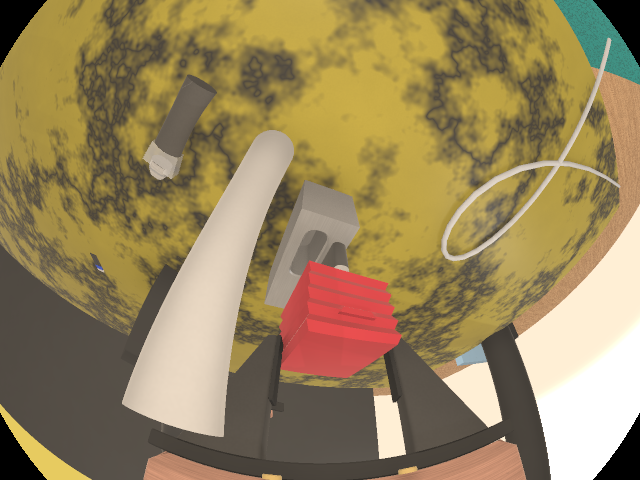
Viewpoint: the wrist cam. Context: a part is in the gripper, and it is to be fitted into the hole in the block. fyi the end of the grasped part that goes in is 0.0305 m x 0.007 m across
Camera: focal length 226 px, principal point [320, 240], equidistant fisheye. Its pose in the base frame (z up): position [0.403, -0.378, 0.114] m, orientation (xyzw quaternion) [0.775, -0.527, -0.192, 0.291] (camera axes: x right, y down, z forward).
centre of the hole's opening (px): [307, 256]
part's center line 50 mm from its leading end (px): [332, 349]
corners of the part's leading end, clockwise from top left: [334, 240], [346, 244], [323, 280], [313, 277]
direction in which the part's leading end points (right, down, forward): [0.00, -0.61, 0.79]
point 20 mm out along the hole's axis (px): [306, 286]
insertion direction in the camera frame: [-0.01, -0.65, 0.76]
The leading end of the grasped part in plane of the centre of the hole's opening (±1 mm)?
yes
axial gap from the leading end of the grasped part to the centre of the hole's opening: 1 mm
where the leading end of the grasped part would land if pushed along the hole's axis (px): [328, 261]
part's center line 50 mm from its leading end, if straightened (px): [332, 352]
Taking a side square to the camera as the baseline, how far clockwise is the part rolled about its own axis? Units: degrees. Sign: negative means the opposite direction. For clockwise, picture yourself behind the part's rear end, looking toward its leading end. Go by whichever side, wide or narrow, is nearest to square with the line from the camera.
25.5
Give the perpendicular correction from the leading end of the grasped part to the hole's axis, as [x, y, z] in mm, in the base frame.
[-0.5, 11.8, 0.0]
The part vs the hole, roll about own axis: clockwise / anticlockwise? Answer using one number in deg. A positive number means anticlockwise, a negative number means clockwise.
-0.6
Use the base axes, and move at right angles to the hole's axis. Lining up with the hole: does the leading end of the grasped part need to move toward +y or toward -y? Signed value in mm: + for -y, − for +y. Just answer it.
-12
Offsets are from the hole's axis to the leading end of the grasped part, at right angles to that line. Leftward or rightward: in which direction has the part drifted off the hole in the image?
Rightward
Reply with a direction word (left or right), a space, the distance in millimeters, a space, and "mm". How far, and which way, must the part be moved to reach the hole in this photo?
left 11 mm
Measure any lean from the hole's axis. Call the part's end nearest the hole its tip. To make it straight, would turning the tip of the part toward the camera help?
Yes
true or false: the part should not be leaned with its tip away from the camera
true
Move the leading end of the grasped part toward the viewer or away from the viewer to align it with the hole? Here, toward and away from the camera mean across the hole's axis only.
toward
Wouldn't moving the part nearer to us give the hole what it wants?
Yes
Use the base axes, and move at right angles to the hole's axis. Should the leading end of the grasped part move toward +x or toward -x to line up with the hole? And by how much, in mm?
-x, 1 mm
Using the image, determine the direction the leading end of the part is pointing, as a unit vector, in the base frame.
[-0.05, -0.03, -1.00]
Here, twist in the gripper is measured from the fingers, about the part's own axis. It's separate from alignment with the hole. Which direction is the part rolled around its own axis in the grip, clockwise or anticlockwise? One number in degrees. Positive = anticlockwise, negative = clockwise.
-22.3
